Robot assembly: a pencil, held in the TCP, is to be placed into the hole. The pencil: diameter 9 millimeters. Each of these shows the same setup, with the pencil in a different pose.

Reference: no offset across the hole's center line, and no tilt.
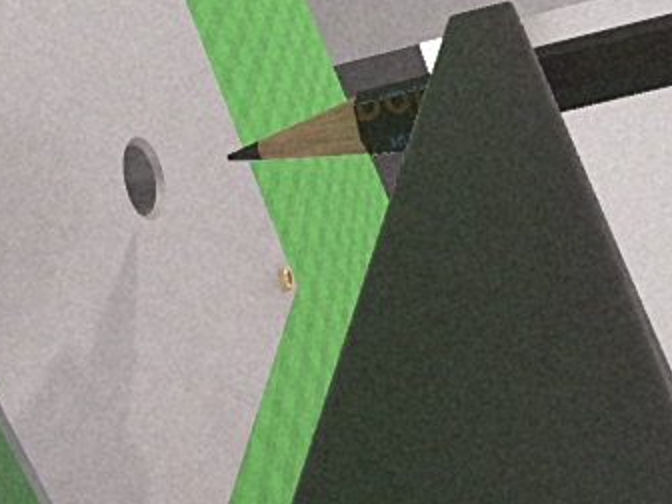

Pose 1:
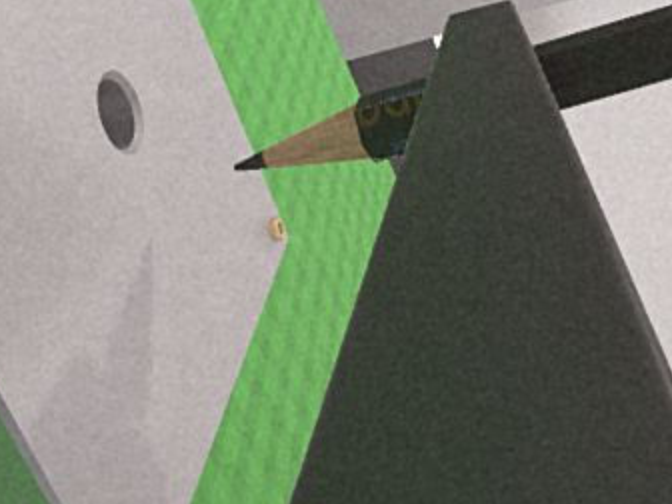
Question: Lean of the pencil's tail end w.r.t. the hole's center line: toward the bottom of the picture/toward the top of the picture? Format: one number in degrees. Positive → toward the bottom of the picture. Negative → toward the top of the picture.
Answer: -2
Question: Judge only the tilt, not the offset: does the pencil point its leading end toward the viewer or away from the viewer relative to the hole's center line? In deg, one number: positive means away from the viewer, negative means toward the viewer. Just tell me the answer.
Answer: +1
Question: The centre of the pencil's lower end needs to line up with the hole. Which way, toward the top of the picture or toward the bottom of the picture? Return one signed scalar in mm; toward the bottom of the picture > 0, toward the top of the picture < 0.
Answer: -11.1
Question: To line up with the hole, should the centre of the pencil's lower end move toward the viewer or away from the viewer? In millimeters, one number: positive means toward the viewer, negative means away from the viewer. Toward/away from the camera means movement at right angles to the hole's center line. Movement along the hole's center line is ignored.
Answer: +5.0
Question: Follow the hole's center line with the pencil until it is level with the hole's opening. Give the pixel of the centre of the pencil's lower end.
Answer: [158, 188]

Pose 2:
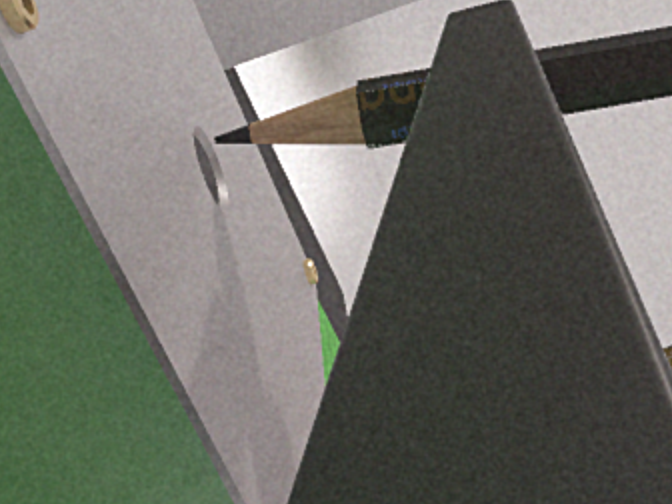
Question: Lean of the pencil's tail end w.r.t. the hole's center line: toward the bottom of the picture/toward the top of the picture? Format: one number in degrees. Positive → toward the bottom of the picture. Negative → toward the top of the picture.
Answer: +10
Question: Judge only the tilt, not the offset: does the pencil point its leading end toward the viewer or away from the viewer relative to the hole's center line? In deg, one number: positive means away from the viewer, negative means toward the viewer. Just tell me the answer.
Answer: +3
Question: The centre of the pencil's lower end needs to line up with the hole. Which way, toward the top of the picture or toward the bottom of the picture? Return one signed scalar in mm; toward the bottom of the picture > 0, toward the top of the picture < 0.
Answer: +3.2
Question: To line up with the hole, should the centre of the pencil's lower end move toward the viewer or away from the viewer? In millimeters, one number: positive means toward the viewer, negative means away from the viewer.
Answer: +1.8
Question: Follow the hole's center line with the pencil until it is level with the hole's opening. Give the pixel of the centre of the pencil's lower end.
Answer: [205, 143]

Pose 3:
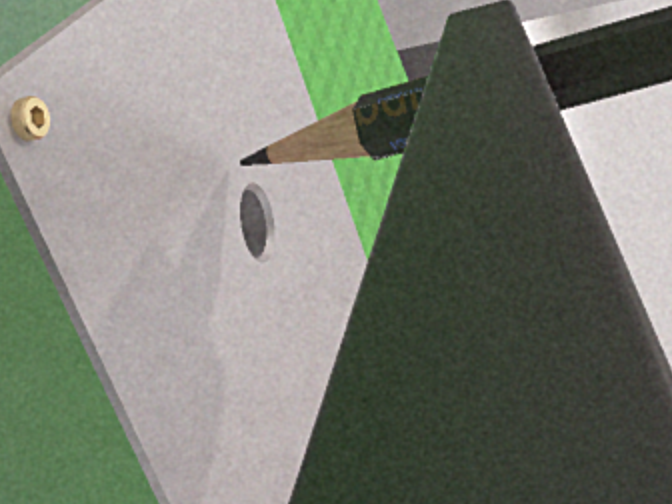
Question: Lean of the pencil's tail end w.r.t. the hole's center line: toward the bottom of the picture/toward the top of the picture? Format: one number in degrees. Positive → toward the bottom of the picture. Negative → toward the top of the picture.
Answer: -3
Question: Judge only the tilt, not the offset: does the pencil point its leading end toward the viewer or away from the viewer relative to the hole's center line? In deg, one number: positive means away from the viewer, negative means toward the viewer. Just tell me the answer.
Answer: +4
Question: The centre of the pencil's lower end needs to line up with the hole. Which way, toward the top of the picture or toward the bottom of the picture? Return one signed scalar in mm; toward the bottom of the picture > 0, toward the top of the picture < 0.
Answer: +8.6
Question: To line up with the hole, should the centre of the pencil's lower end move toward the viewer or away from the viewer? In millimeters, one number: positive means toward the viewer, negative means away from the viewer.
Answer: -6.3
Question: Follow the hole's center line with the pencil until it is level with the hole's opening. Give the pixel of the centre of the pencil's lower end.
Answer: [229, 165]

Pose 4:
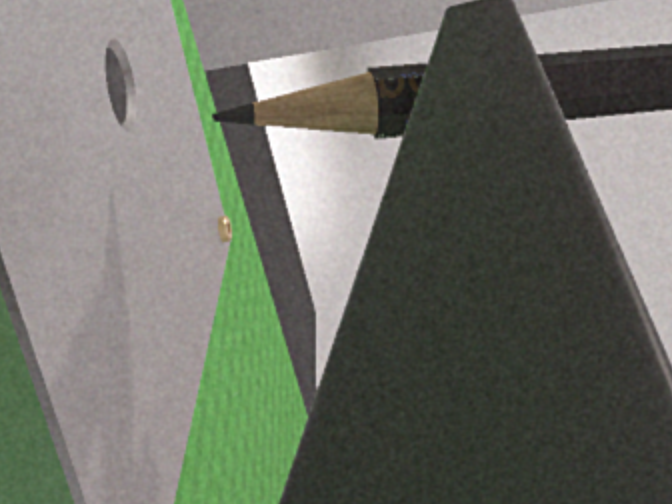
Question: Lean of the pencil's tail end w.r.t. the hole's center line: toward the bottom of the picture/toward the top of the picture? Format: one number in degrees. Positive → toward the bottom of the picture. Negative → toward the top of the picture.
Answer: +5
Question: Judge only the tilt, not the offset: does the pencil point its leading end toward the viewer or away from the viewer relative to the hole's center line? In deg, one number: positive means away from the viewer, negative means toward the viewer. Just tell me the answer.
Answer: -14
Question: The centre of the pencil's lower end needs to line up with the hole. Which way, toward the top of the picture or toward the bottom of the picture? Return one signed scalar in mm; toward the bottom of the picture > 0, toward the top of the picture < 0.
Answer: -5.7
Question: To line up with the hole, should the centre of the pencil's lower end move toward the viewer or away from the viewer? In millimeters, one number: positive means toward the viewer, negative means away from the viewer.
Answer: -4.6
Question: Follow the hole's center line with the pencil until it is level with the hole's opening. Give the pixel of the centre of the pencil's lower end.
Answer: [118, 134]

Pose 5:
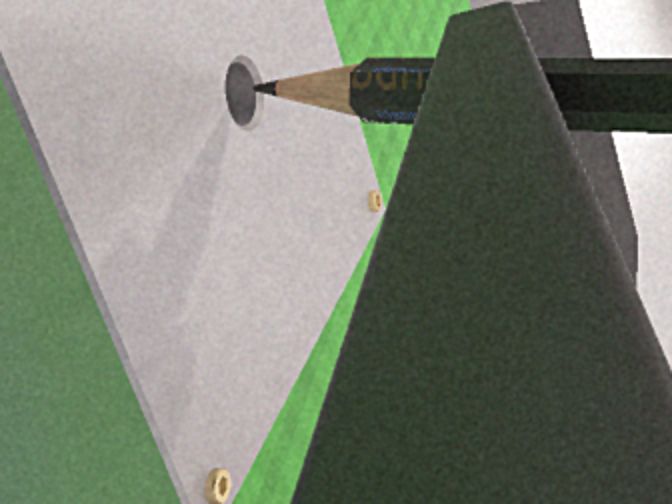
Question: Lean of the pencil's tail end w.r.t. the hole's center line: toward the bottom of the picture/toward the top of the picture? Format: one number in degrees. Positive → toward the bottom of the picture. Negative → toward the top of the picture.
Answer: +7
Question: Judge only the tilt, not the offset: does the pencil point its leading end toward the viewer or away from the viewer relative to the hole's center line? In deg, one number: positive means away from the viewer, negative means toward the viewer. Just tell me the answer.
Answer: +10
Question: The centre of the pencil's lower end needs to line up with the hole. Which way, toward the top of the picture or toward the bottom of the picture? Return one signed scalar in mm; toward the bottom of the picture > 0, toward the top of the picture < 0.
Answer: +0.6
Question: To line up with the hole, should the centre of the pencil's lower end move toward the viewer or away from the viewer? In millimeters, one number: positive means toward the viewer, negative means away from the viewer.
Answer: -2.4
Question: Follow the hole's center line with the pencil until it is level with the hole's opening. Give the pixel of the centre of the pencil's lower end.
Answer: [236, 90]
